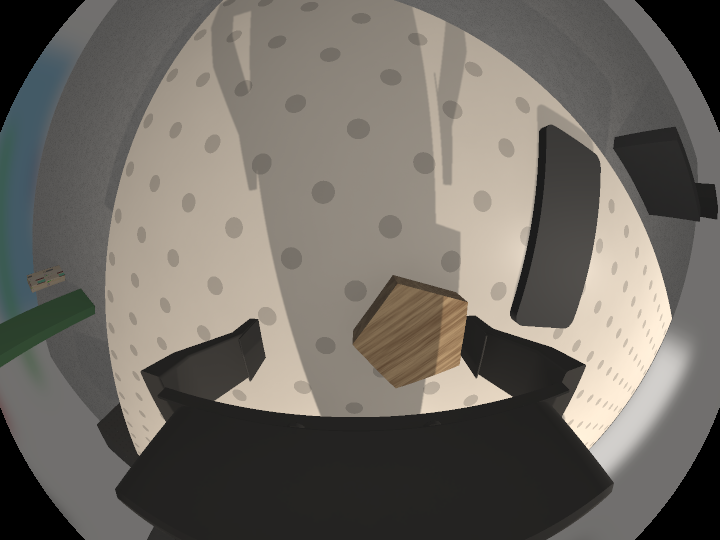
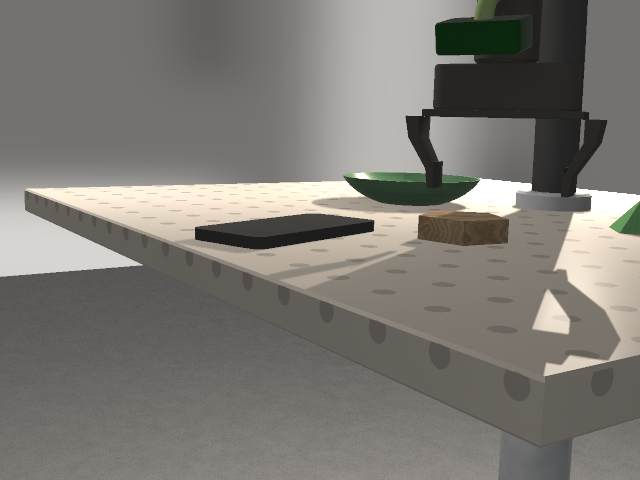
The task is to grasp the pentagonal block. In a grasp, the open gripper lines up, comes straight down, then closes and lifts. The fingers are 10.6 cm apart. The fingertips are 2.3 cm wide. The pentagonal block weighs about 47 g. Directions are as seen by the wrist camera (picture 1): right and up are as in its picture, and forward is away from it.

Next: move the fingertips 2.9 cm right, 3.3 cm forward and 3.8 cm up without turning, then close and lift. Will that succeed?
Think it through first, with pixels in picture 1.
Open fingertips: [324, 267] and [483, 265]
Their height above the table: 0.4 cm
Way in: clear.
The fingers overlap it by 1.7 cm from their tips.
They only catch its edge, so the first finger pushes it aside.
Answer: No.

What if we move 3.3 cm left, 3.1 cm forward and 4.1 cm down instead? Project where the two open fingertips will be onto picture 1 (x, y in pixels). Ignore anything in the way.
[242, 377] and [391, 384]

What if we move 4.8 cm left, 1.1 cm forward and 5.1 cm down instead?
[214, 397] and [369, 413]
